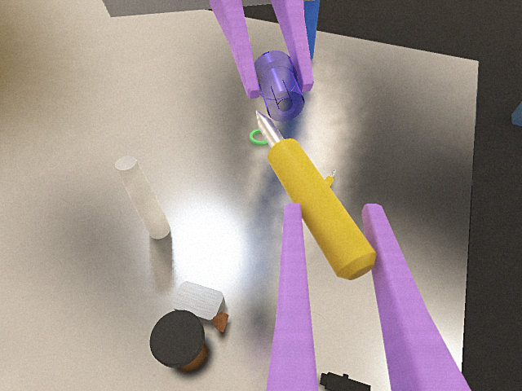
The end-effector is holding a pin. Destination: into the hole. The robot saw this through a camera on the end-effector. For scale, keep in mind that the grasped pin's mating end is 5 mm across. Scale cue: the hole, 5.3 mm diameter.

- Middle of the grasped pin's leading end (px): [256, 111]
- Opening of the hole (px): [286, 107]
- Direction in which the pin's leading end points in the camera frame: [-0.40, -0.75, 0.53]
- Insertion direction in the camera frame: [-0.20, -0.80, 0.57]
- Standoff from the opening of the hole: 0.8 mm
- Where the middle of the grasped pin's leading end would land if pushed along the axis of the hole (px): [256, 109]
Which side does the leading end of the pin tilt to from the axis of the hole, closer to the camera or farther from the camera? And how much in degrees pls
3.6° closer
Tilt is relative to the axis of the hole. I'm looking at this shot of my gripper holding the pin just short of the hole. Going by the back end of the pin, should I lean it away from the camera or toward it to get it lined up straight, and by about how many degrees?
Toward the camera, 3.6°
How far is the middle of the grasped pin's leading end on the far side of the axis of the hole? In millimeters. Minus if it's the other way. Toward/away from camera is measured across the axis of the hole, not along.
-3.3
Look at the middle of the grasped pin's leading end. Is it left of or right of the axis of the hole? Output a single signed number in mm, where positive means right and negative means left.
-10.1
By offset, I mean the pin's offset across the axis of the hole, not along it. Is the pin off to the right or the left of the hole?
It's off to the left.
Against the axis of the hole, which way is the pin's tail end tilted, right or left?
Right
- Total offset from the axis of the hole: 10.6 mm
